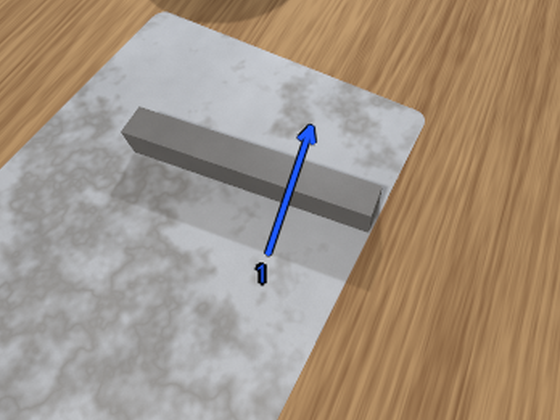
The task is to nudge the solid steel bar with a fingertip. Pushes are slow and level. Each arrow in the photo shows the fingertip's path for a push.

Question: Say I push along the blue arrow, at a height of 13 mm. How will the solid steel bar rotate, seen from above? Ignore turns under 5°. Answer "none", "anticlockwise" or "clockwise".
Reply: anticlockwise

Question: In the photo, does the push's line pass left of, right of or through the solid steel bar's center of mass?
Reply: Right of it

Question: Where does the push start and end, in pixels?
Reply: From (268, 253) to (310, 127)
